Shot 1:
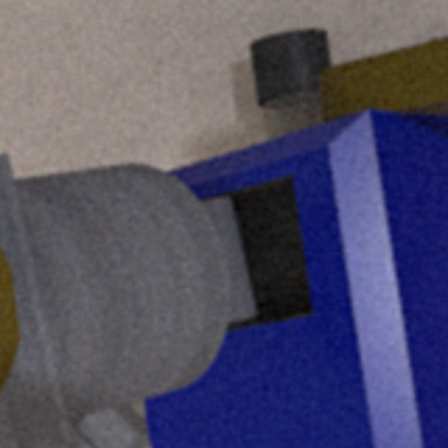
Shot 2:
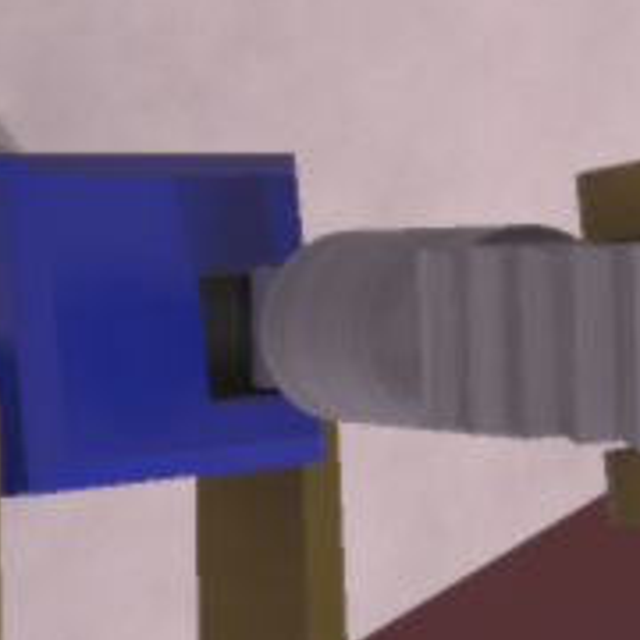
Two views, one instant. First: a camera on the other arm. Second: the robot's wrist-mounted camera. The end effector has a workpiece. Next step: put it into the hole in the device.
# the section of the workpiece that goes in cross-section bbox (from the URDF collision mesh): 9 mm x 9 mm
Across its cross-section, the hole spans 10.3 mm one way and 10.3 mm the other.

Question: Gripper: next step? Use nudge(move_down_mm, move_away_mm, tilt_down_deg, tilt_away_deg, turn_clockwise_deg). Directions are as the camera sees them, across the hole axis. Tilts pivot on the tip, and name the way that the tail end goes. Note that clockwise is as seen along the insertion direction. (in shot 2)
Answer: nudge(0.2, 0.6, -5, 8, 0)
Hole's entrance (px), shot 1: (246, 257)
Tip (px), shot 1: (195, 266)
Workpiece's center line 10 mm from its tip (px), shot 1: (113, 284)
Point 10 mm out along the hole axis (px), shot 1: (156, 259)
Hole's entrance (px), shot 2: (252, 332)
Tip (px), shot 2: (297, 324)
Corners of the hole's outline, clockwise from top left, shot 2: (199, 271), (292, 267), (303, 391), (211, 400)
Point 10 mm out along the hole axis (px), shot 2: (344, 322)
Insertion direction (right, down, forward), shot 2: [-0.54, 0.08, 0.84]
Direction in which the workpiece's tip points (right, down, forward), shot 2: [-0.44, -0.02, 0.90]
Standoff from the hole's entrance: 5.6 mm
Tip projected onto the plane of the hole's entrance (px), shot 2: (246, 330)
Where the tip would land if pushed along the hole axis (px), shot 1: (245, 265)
